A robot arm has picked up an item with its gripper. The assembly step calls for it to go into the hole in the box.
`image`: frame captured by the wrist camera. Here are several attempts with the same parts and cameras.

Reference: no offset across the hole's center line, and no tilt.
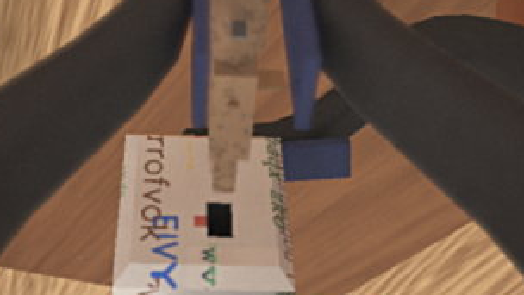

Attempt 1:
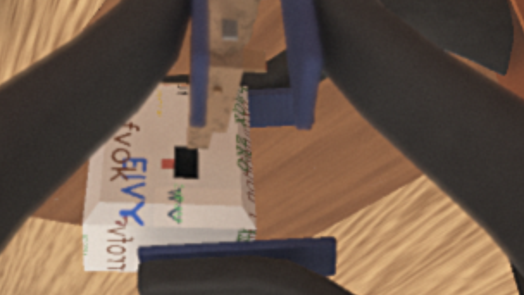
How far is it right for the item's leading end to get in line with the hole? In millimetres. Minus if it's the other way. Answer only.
-1.4
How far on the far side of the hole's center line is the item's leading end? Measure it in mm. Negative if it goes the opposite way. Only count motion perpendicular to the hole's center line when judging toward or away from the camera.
0.0
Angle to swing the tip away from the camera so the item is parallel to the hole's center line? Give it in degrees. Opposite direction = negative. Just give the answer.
-6
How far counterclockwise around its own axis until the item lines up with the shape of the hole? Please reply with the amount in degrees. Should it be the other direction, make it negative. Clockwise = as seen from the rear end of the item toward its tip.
1
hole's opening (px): (186,162)
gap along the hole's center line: 7.2 mm

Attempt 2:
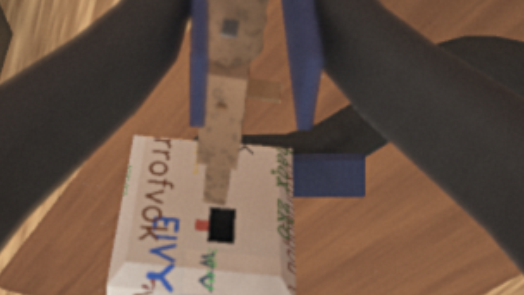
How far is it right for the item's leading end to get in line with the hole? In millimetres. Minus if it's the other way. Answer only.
1.2
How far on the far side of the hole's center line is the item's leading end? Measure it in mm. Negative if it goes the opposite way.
0.4
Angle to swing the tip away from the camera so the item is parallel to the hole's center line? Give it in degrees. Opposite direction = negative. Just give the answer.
0
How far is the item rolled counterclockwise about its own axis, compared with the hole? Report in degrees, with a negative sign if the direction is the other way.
-4
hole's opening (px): (221,225)
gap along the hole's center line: 6.7 mm

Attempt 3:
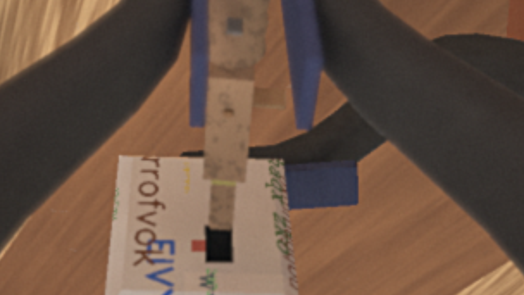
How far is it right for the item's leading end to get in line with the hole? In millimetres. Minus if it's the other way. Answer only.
0.0
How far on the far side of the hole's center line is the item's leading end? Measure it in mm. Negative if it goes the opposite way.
0.1
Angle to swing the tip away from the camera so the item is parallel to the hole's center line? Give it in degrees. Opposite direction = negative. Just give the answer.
5
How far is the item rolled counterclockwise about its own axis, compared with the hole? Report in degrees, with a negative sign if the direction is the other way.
-4
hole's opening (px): (218,243)
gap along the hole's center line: 5.7 mm

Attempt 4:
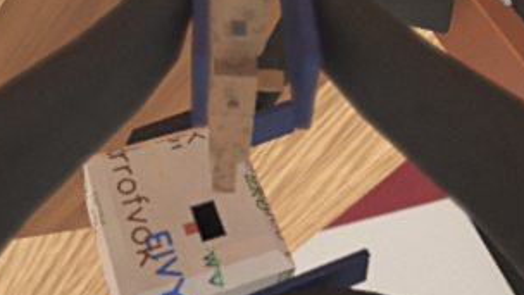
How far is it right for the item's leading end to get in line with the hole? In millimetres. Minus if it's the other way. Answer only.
-1.3
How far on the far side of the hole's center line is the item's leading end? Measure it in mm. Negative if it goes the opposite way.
0.7
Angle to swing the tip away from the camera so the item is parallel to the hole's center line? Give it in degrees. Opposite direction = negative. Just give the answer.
6
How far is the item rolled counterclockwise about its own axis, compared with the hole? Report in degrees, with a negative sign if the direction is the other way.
-19
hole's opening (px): (208,220)
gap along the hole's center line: 11.1 mm

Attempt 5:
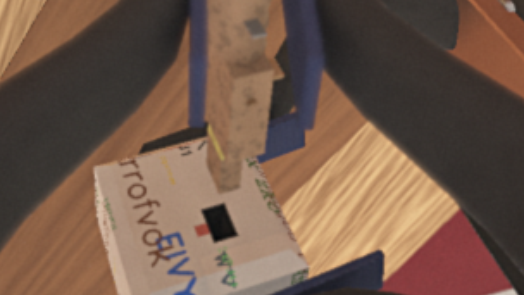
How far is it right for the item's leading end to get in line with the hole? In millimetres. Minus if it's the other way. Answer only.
0.0
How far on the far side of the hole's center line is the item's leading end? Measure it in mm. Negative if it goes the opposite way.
-0.1
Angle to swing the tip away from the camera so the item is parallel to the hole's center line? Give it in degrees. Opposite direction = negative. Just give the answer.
0
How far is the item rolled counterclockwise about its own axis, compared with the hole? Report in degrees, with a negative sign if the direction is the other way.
0
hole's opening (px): (219,222)
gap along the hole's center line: 10.5 mm

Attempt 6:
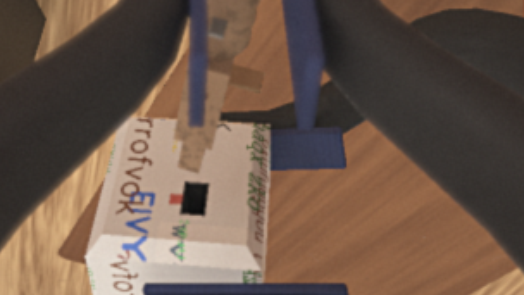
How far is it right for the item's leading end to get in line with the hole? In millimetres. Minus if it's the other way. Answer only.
0.0
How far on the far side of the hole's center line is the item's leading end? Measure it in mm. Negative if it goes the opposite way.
-0.1
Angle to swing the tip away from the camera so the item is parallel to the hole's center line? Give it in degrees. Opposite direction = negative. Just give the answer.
-6
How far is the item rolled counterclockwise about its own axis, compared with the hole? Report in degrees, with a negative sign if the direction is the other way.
-6
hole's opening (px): (194,198)
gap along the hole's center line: 9.7 mm

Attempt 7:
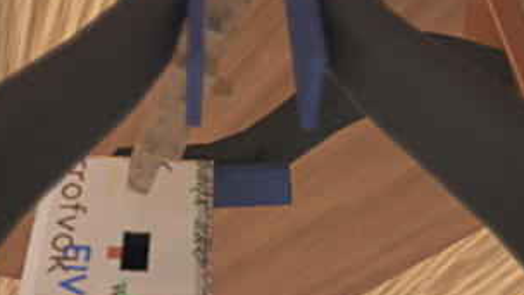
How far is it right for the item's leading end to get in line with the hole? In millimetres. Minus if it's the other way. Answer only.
-0.3
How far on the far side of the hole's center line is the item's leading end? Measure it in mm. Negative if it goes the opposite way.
6.6
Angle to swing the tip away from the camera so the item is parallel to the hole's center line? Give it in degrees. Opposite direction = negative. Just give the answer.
1
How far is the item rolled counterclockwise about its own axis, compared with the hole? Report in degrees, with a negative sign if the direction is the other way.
-2
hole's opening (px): (135,251)
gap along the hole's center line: 7.2 mm
